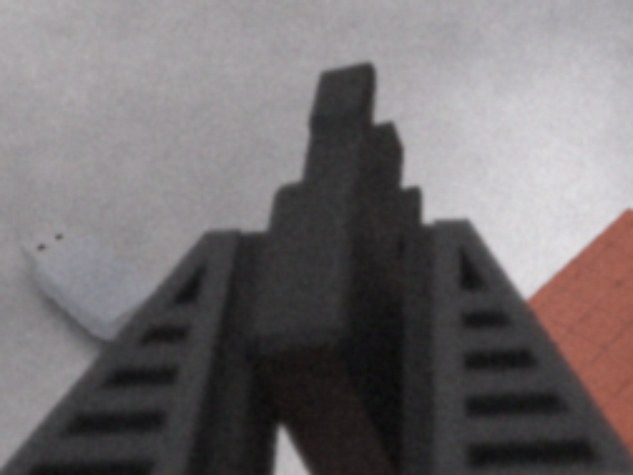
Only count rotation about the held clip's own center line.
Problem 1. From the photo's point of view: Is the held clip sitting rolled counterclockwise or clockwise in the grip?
Counterclockwise

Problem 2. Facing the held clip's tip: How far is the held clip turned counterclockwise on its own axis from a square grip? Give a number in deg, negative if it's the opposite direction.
-13
